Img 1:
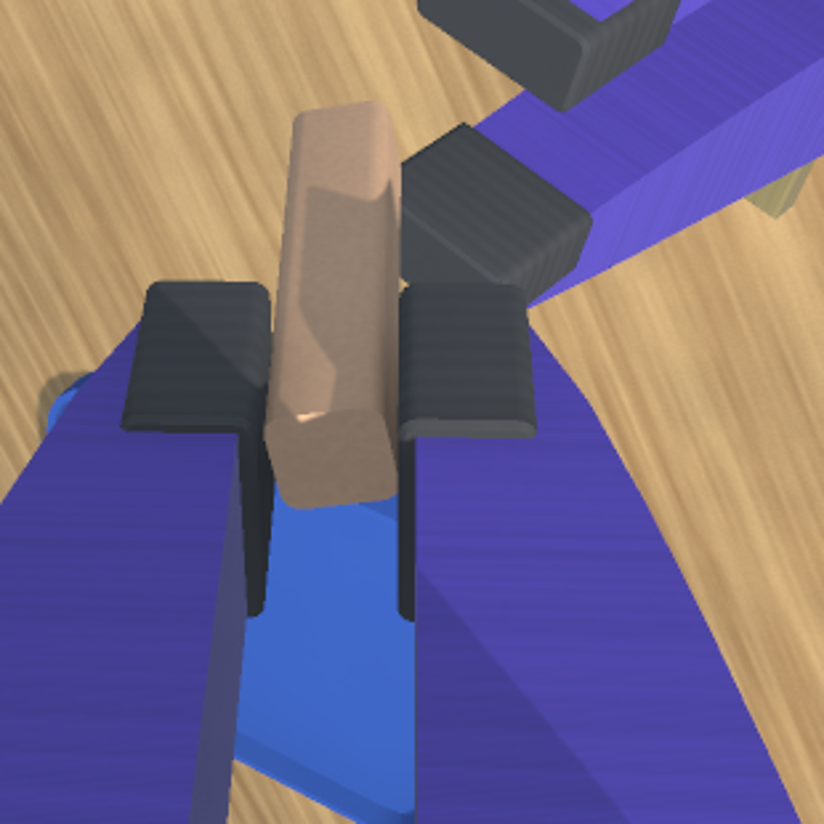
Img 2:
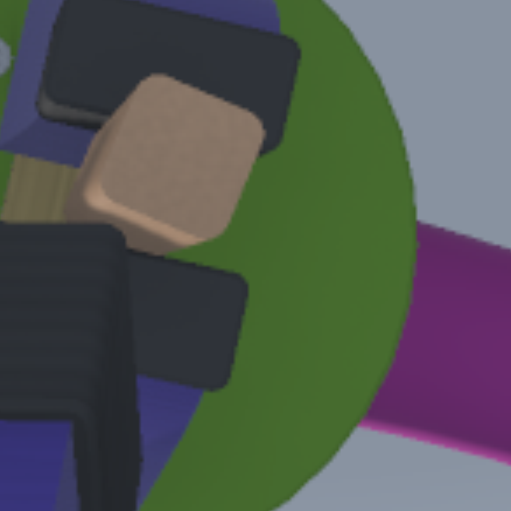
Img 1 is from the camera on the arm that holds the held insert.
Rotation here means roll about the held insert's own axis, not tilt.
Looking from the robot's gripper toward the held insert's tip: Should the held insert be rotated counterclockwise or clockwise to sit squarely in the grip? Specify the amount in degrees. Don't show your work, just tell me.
Clockwise, 10 degrees
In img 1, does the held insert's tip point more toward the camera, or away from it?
Away
